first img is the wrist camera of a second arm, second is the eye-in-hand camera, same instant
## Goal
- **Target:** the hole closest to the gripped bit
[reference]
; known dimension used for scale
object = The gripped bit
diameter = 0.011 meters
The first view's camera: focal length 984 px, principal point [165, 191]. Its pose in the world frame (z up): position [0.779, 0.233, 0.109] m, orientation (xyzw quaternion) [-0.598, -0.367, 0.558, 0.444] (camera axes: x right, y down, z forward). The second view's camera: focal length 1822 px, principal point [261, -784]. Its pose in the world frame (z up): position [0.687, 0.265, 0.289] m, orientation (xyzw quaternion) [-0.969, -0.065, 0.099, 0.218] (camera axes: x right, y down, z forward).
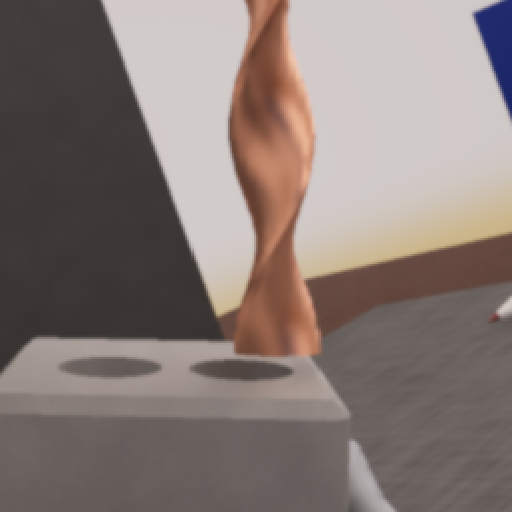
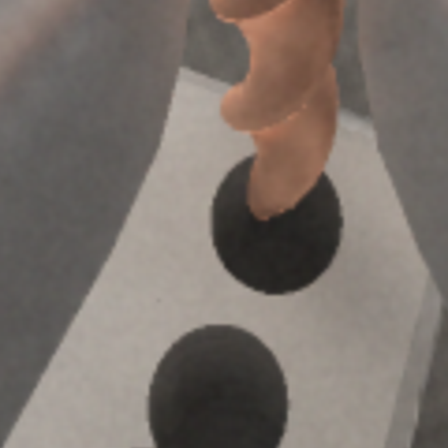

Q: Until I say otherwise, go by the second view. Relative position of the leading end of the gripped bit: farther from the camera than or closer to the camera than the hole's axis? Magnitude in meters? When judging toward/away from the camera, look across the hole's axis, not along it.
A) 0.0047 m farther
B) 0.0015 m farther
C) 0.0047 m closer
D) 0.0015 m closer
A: A
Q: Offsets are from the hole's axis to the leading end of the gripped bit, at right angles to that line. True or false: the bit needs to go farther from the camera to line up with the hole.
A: False
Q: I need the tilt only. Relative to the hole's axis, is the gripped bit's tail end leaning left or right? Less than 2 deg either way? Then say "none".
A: none
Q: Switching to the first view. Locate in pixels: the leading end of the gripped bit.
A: [277, 352]
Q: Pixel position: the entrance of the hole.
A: [241, 369]
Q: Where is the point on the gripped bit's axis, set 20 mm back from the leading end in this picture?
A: [273, 194]
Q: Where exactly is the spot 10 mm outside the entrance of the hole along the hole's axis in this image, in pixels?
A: [243, 289]
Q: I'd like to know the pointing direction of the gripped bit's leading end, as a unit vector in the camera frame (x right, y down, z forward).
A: [0.03, 1.00, 0.04]
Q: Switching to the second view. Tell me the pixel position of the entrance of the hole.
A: [276, 220]
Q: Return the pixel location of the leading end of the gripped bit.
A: [280, 162]
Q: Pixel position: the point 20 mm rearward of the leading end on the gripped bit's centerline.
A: [279, 98]
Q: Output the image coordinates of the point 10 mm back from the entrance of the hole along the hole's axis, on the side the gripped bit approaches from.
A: [275, 185]
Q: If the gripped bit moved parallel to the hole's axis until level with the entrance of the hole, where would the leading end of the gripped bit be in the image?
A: [280, 169]
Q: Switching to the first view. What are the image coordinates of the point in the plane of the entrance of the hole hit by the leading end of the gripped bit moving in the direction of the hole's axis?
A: [276, 368]
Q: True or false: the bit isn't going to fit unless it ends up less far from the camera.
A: True
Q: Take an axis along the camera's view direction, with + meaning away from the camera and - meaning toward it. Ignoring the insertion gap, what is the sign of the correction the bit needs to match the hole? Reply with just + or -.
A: -
